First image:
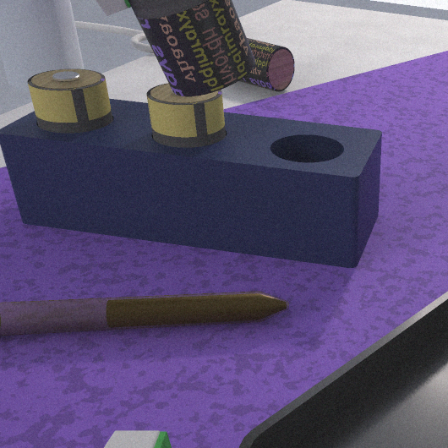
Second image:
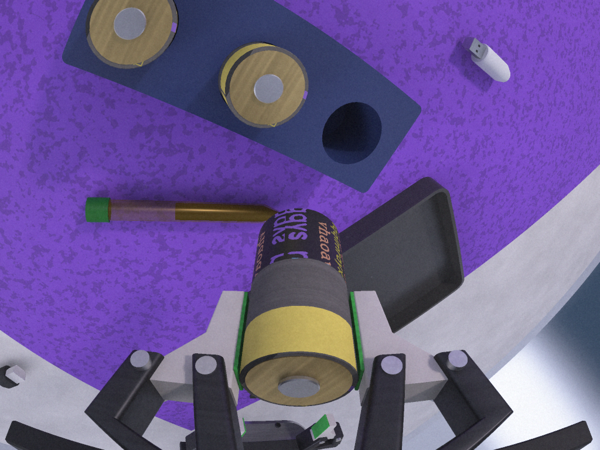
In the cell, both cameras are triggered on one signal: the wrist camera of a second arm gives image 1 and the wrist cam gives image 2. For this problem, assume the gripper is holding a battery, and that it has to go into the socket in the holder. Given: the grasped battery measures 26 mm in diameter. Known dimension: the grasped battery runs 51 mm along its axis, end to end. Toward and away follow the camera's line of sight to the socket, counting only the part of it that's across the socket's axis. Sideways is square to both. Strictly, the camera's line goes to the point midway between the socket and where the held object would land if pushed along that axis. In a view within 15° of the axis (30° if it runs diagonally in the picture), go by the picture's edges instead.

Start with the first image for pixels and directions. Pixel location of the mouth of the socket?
(307, 148)
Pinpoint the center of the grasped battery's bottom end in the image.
(214, 75)
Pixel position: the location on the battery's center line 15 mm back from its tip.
(192, 25)
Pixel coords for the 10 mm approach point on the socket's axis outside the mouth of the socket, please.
(306, 121)
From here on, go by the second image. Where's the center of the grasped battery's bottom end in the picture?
(298, 241)
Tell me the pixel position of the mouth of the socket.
(353, 134)
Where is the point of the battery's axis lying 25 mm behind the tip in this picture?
(298, 300)
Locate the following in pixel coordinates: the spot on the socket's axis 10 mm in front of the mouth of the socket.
(364, 142)
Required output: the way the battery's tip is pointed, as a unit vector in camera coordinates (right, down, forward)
[0.00, -0.59, 0.80]
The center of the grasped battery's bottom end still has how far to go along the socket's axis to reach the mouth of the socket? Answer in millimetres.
34.2 mm
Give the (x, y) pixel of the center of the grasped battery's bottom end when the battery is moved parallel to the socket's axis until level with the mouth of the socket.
(271, 191)
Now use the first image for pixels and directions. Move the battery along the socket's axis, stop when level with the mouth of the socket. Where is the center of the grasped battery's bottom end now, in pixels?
(224, 181)
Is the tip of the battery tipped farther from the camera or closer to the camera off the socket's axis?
farther
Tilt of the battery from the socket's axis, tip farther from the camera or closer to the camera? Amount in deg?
5 degrees farther
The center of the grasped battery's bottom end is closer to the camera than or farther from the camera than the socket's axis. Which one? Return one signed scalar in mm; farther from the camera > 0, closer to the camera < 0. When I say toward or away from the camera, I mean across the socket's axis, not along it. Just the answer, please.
-28.0
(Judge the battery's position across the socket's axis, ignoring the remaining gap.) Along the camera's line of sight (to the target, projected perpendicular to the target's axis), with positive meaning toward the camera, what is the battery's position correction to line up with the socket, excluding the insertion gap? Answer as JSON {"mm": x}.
{"mm": -28.0}
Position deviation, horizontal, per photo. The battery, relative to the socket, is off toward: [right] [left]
Left
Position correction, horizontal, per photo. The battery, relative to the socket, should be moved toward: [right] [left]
Right
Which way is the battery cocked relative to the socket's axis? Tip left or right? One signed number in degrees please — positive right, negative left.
18
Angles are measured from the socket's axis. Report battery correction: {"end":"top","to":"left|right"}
{"end":"top","to":"right"}
